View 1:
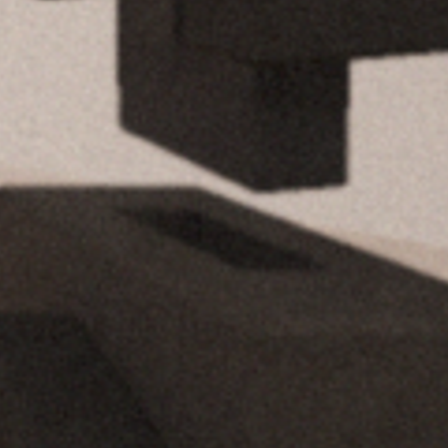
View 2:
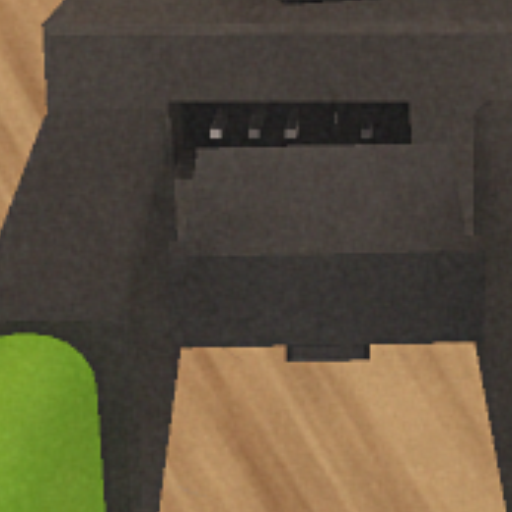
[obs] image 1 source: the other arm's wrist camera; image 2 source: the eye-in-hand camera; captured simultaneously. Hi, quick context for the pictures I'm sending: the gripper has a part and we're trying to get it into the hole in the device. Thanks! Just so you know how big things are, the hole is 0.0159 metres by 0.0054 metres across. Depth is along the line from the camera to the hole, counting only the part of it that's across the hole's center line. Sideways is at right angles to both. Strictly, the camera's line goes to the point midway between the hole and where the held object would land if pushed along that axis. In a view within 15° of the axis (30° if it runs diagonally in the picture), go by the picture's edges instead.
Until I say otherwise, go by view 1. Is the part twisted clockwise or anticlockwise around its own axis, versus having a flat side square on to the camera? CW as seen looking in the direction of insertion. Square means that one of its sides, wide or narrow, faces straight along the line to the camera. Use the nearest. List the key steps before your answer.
Across its leading end, its midline runs from (178, 160) to (264, 153)
Square to the camera, that would run from (173, 155) to (271, 159)
So it's rolled about 28° anticlockwise
=> anticlockwise

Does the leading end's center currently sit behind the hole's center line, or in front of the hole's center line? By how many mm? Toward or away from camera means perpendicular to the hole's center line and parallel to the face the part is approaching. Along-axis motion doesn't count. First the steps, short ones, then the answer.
View 1: leading end at (221, 157), hole at (210, 235)
View 2: leading end at (323, 180), hole at (289, 140)
Let g be the gap along the axis, d the offset away from view 1's camera, and s the offset to the right in view 1
s ≈ 0.4 mm
In view 1 it looks 4.6 mm out along the axis: 0.98 g + 0.21 d = 4.6
In view 2 it looks 2.7 mm across the axis (right is positive): -0.97 d + 0.24 s = 2.7
Solving: g = 5.3 mm, d = -2.7 mm
=> in front, 2.7 mm

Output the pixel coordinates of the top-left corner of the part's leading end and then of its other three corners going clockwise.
(117, 131), (195, 124), (348, 189), (253, 197)

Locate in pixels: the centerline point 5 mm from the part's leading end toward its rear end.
(221, 73)

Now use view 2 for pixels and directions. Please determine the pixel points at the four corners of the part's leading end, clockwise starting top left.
(197, 146), (447, 141), (447, 214), (201, 219)

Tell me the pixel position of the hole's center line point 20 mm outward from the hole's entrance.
(261, 251)

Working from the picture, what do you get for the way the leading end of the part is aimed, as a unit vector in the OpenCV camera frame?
[0.02, -0.30, 0.95]

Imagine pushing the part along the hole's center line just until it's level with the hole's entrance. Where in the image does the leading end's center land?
(328, 154)

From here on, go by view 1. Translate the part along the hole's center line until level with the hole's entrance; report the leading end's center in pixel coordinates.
(217, 246)
